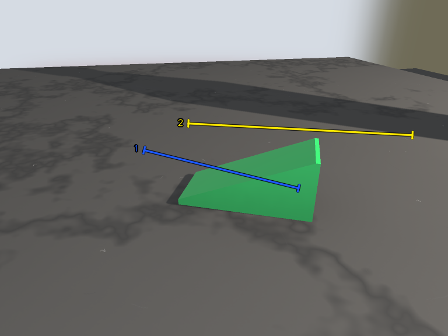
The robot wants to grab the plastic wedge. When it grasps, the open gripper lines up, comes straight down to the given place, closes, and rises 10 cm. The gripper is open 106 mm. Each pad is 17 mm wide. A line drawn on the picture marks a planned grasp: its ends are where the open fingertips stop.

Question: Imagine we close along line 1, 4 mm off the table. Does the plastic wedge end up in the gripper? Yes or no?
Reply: No
